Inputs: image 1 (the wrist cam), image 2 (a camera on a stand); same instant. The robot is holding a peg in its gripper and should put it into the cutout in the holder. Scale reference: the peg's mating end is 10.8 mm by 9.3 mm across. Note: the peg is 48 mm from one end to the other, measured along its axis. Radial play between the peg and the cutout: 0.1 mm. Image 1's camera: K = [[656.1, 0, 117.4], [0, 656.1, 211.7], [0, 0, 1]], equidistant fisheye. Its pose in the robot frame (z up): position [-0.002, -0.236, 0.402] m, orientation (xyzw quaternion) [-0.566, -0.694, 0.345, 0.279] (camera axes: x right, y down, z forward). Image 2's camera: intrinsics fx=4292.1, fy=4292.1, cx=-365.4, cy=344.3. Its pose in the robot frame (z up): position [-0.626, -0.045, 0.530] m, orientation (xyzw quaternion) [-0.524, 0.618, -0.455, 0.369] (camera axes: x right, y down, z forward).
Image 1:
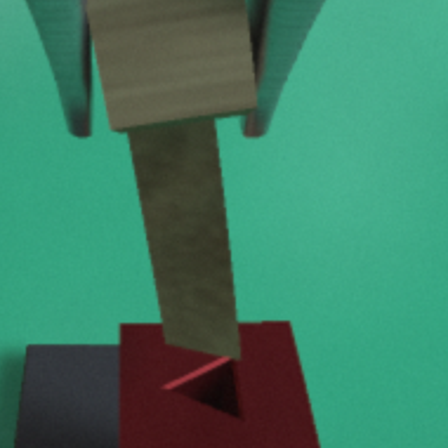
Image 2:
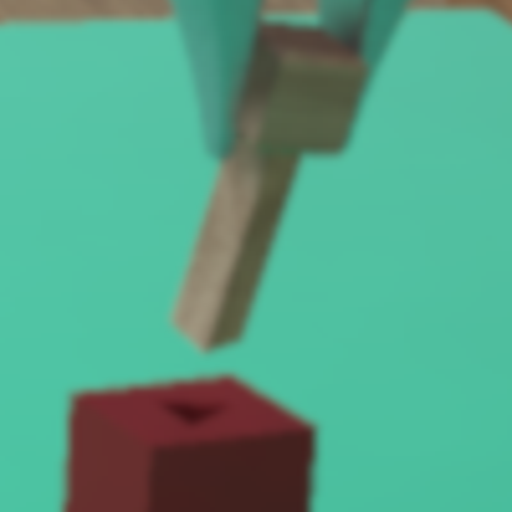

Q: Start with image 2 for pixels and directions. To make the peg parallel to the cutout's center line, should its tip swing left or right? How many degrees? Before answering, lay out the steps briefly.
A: Tip at (204, 340)
30 mm back along its center line: (266, 152)
If it were straight, that would be at (218, 140)
The difference has a component of 48.9 px right
At about 7.09 px/mm, that's 48.9 / 7.09 = 6.9 mm
Its top leans asin(6.9 / 30) = 13° that way, so its tip points left
Final answer: 13 degrees right
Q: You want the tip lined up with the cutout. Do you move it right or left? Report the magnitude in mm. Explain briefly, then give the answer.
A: Tip at (204, 340), cutout at (192, 409)
Gap along the axis ≈ 10.3 mm
Pushed straight in, it lands at (200, 408)
Its miss has a component of 7.5 px right
Scale that way ≈ 6.94 px/mm
Offset = 7.5 / 6.94 = 1.1 mm
Final answer: 1.1 mm left
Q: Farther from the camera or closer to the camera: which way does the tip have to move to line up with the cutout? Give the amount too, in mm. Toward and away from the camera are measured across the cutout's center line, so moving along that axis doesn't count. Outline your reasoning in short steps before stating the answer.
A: Image 2: tip at (204, 340), cutout at (192, 409)
Image 1: tip at (212, 338), cutout at (214, 386)
Let g be the gap along the axis, d the offset away from image 2's camera, and s the offset to the right in image 2
s ≈ 1.1 mm
In image 2 it looks 10.0 mm out along the axis: 0.95 g + 0.32 d = 10.0
In image 1 it looks 6.1 mm out along the axis: 0.62 g - 0.75 d + 0.23 s = 6.1
Solving: g = 10.3 mm, d = 0.7 mm
Final answer: 0.7 mm closer
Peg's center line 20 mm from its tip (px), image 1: (195, 206)
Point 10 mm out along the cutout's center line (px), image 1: (221, 340)
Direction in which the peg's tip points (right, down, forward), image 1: [0.18, 0.87, 0.46]
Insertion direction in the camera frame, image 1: [0.00, 0.80, 0.61]
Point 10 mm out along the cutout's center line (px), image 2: (197, 343)
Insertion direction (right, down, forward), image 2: [-0.02, 0.95, 0.31]
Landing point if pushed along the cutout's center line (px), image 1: (205, 386)
